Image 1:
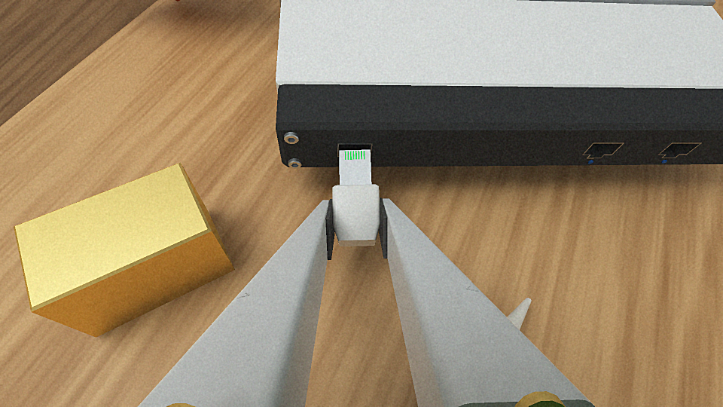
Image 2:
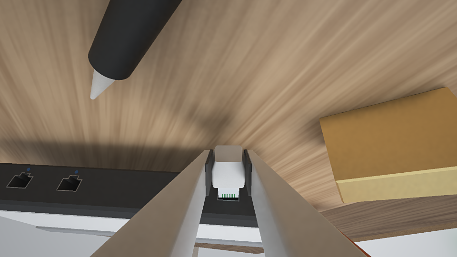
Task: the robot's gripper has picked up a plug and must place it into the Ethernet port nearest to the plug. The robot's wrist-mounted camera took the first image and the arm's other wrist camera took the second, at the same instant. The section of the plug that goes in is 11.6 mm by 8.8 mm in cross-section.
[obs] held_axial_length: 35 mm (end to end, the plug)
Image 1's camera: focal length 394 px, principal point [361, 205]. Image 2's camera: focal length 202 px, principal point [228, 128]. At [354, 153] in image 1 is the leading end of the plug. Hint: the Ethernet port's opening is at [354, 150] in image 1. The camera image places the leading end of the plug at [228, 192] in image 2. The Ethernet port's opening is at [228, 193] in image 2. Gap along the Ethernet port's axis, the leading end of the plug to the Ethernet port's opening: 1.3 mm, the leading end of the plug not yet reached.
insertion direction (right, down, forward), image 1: [-0.06, -0.87, 0.49]
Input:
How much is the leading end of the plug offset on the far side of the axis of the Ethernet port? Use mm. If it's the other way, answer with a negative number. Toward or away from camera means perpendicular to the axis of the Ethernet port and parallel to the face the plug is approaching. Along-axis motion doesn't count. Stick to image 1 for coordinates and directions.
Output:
0
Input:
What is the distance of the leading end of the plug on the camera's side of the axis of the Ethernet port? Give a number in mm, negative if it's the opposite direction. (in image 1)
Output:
0
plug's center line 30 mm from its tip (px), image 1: [356, 230]
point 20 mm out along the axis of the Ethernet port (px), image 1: [357, 194]
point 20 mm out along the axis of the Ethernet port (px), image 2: [227, 180]
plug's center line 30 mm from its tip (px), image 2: [228, 159]
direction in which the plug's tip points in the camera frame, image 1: [-0.03, -0.96, 0.29]
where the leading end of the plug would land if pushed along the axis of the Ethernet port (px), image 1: [354, 150]
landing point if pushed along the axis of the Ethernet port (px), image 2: [228, 193]
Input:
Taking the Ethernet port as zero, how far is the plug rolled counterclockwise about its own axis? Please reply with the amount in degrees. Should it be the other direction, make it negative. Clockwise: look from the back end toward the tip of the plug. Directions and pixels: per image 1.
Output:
4
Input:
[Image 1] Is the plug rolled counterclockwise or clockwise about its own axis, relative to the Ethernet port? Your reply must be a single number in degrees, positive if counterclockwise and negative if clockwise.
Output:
4
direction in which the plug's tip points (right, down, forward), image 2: [0.00, 0.76, 0.66]
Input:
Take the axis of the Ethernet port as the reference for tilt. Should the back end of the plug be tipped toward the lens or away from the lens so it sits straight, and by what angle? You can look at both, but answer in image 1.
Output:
Toward the lens, 12°
